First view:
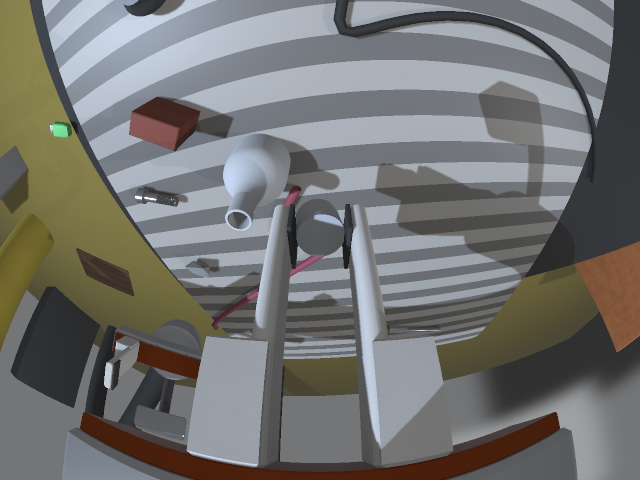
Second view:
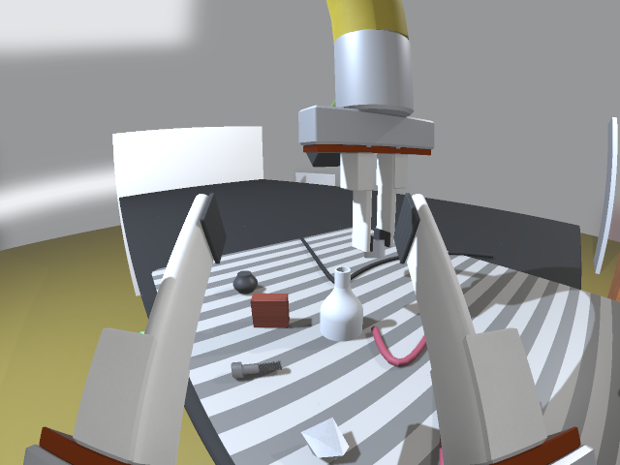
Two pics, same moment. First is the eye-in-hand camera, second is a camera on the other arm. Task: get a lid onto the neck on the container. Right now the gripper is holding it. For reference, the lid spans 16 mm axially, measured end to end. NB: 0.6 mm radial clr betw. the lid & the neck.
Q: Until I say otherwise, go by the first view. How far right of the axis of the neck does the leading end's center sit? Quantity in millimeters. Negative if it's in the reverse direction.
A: 36.0
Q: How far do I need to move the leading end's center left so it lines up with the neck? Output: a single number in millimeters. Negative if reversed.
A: 36.0
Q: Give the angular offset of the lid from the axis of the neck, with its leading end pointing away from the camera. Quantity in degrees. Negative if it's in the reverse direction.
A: 15
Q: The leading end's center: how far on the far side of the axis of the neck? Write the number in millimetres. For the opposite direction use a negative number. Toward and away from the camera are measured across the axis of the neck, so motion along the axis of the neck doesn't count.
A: -12.8
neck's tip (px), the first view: [238, 220]
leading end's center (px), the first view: [317, 218]
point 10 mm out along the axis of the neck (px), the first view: [233, 235]
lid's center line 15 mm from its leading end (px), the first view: [320, 235]
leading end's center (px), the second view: [374, 257]
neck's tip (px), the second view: [342, 269]
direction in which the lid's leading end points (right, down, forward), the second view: [0.03, 1.00, 0.01]
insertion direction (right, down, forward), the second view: [0.02, 0.96, 0.26]
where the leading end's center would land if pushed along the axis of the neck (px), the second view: [374, 259]
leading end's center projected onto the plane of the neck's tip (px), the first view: [317, 214]
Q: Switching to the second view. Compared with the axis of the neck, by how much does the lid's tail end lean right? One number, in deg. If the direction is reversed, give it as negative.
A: -3
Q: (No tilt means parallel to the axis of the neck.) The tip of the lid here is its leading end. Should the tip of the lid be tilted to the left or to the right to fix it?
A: The tip should be tilted to the left.
